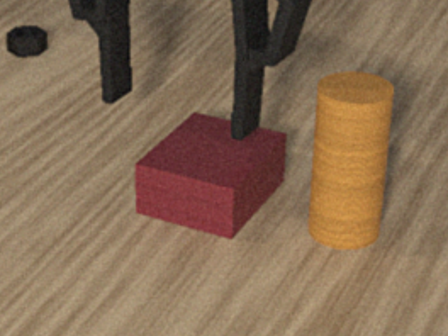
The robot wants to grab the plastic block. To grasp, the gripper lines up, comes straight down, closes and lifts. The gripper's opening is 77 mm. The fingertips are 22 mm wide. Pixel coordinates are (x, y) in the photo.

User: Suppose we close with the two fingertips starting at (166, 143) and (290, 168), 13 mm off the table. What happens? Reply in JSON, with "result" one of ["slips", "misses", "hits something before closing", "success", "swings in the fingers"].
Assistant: {"result": "success"}
